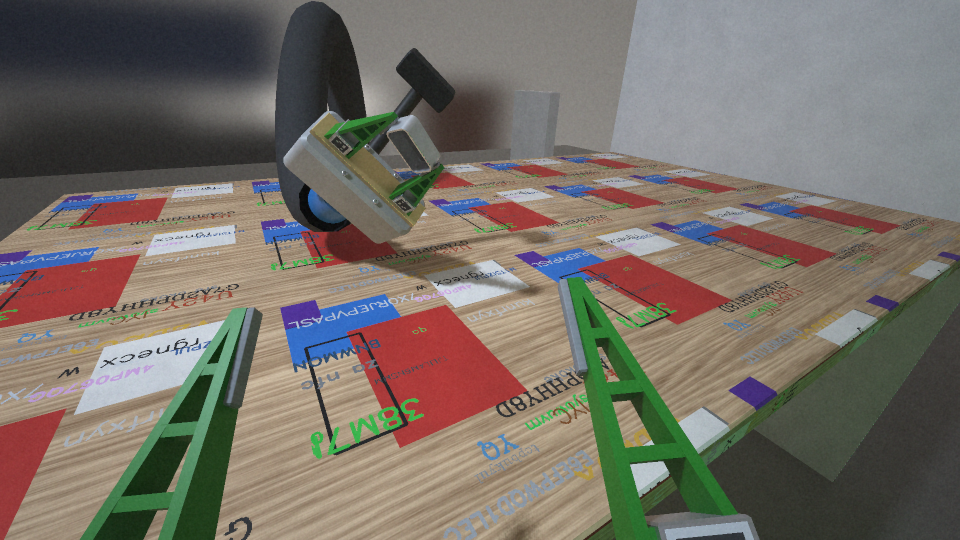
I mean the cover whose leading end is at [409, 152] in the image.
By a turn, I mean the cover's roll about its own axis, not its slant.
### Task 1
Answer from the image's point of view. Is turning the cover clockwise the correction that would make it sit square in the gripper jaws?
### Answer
No
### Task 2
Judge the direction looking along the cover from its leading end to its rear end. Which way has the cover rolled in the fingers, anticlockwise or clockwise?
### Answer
Clockwise
